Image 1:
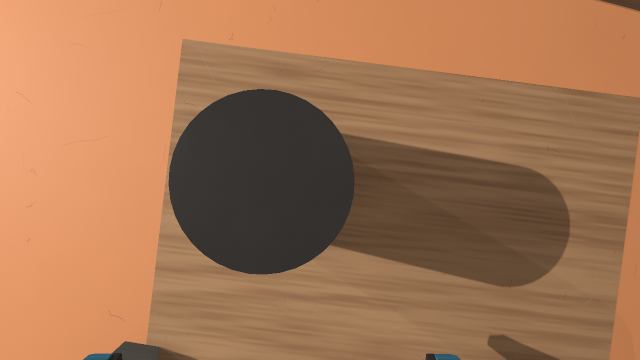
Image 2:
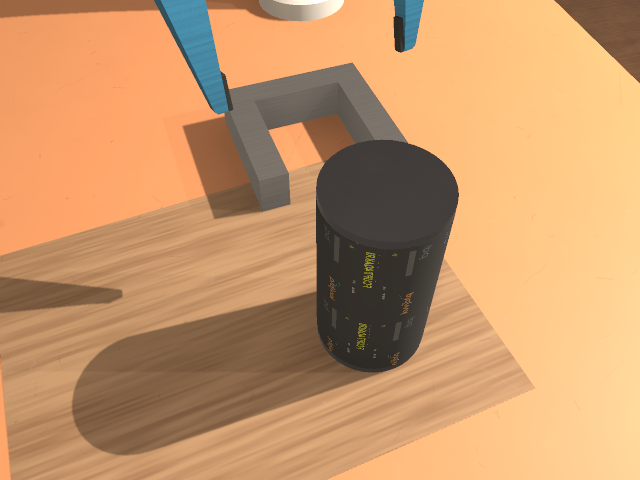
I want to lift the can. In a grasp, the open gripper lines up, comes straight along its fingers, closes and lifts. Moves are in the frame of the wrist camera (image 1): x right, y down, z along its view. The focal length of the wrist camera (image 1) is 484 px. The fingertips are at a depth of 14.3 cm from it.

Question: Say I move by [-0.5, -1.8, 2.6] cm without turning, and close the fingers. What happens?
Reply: The fingers miss it, and close on air.
